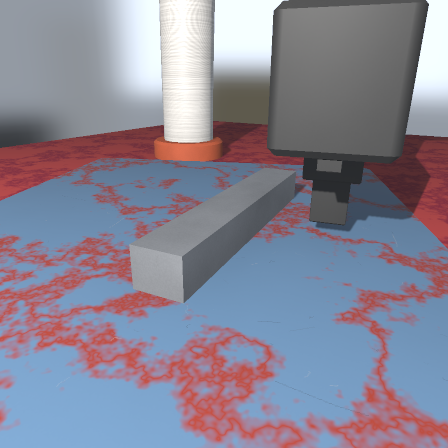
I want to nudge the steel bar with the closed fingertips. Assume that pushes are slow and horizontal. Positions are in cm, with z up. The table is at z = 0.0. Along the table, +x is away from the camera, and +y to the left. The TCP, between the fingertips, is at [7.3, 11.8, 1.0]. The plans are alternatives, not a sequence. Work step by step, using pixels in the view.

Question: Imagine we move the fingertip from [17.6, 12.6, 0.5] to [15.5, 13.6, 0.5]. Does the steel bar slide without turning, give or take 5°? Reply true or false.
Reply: Center of mass: [236, 214]
Path: [287, 185] to [279, 191]
Looking along the push, its line passes 0.3 cm left of the center of mass.
That leaves almost no lever to turn it.
Answer: true

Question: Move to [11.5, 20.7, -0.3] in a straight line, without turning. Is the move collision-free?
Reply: Path of the gripper's tip: [327, 221] to [190, 217]
Height above the table: 1.0 cm to -0.3 cm
After 3.1 cm, a finger hits the steel bar at [266, 192].
Answer: No.

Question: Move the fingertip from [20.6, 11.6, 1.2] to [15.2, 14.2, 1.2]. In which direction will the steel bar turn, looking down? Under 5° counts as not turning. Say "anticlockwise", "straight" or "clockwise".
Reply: Center of mass: [236, 214]
Path: [293, 170] to [273, 185]
Looking along the push, its line passes 0.1 cm right of the center of mass.
That leaves almost no lever to turn it.
Answer: straight

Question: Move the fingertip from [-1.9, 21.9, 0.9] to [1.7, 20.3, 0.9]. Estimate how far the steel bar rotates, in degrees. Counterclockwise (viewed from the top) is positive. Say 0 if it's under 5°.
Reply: Center of mass: [236, 214]
Path: [131, 305] to [181, 264]
The line of the push goes through the center of mass.
That leaves almost no lever to turn it.
Answer: 0

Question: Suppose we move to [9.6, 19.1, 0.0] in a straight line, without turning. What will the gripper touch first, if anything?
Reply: Path of the gripper's tip: [327, 221] to [212, 222]
Height above the table: 1.0 cm to 0.0 cm
After 3.1 cm, a finger hits the steel bar at [265, 193].
Answer: The steel bar

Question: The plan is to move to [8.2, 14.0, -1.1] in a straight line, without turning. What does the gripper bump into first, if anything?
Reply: Path of the gripper's tip: [327, 221] to [288, 246]
Height above the table: 1.0 cm to -1.1 cm
After 1.6 cm, a finger hits the table at [323, 236].
Answer: The table

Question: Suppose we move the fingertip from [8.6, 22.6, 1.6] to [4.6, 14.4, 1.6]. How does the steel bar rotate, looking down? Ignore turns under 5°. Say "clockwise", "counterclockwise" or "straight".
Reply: Center of mass: [236, 214]
Path: [156, 204] to [294, 227]
Looking along the push, its line passes 1.9 cm right of the center of mass.
Pushing on the right turns it counterclockwise.
Answer: counterclockwise

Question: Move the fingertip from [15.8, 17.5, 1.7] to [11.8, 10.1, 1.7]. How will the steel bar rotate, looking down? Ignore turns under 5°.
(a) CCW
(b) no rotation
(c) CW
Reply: Center of mass: [236, 214]
Path: [233, 176] to [336, 190]
Looking along the push, its line passes 6.7 cm left of the center of mass.
Pushing on the left turns it clockwise.
Answer: c
